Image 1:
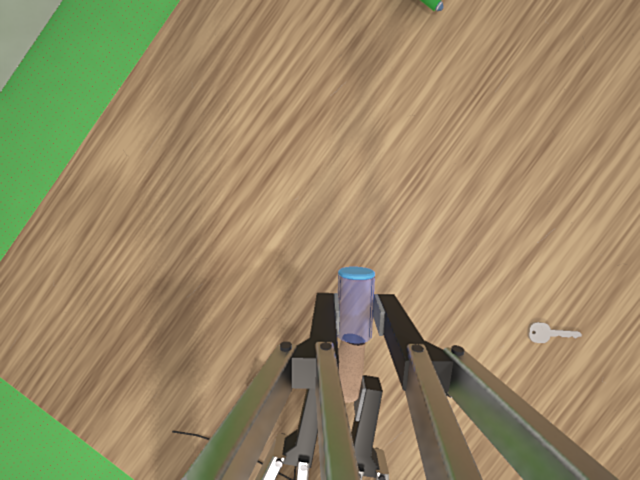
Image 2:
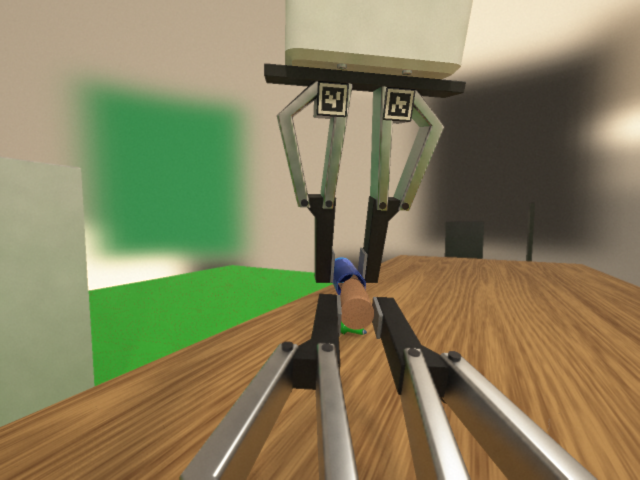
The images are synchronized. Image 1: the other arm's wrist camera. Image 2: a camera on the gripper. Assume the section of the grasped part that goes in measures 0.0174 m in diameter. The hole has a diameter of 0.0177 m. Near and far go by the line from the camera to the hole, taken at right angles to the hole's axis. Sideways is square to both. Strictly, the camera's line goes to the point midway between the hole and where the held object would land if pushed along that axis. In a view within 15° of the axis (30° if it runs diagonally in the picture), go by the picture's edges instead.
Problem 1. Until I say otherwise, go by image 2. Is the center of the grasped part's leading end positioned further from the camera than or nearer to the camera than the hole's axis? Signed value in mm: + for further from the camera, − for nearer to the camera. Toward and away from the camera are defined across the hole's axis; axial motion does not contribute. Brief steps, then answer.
Image 2: tip at [352, 288], hole at [351, 287]
Image 1: tip at [353, 339], hole at [354, 335]
Let g be the gap along the axis, d the offset away from image 2's camera, and s the offset to the right in image 2
s ≈ 0.0 mm
In image 2 it looks 1.1 mm out along the axis: 0.42 g + 0.91 d = 1.1
In image 1 it looks 2.3 mm out along the axis: 0.9 g - 0.38 d + 0.19 s = 2.3
Solving: g = 2.6 mm, d = 0.0 mm
=> 0.0

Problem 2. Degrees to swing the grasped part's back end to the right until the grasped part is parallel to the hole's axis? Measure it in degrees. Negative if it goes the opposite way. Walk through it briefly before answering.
Tip at [352, 288]
30 mm back along its center line: [356, 310]
If it were straight, that would be at [364, 308]
The difference has a component of 7.8 px to the left
At about 1.83 px/mm, that's 7.8 / 1.83 = 4.3 mm
Its back end leans asin(4.3 / 30) = 8° that way, so its tip points to the right
=> 8
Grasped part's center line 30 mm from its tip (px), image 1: [344, 385]
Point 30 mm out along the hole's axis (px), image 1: [352, 383]
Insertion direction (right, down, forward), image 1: [0.02, -0.99, -0.16]
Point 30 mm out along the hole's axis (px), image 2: [363, 306]
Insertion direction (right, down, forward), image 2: [-0.12, -0.22, 0.97]
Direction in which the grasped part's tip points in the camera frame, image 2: [0.03, -0.26, 0.97]
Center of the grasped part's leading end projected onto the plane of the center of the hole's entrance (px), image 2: [351, 287]
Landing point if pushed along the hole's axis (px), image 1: [354, 335]

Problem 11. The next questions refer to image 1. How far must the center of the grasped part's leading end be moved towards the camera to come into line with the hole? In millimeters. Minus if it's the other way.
0.1
